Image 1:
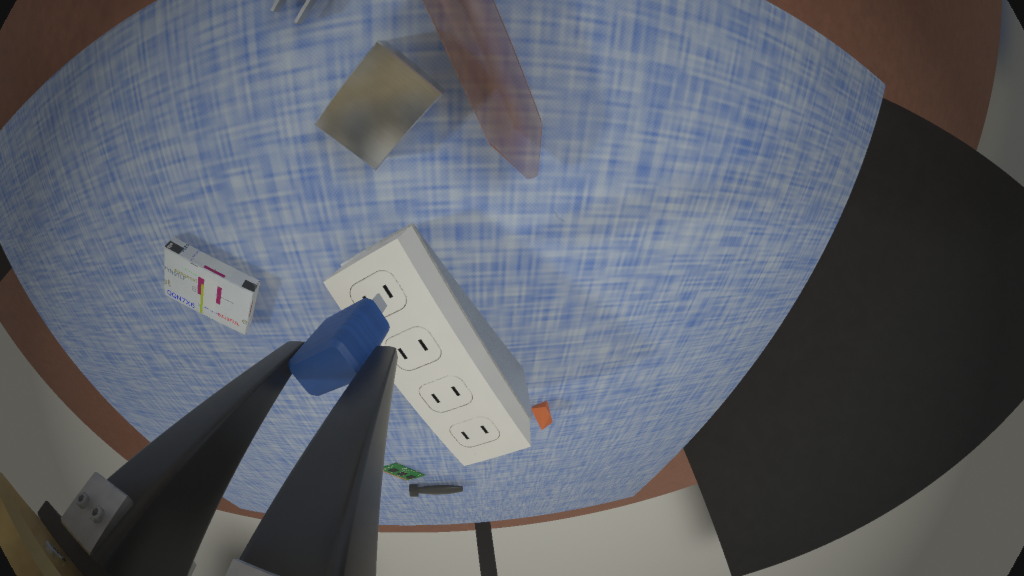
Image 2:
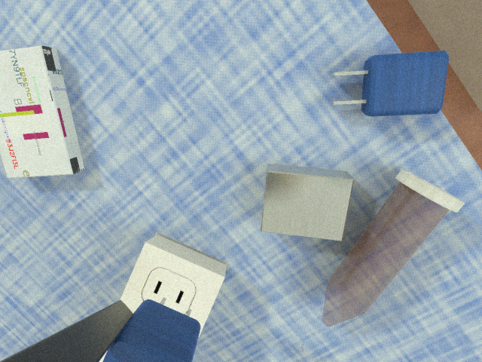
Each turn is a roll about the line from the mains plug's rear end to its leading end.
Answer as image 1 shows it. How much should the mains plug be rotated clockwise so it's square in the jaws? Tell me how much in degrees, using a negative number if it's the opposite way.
26
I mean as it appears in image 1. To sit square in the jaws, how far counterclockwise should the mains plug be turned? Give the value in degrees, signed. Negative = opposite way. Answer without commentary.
-26
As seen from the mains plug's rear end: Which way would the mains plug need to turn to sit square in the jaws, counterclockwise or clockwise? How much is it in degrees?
clockwise, 26°
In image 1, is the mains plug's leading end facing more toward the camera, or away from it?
away
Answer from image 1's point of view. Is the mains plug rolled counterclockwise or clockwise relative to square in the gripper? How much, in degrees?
counterclockwise, 26°
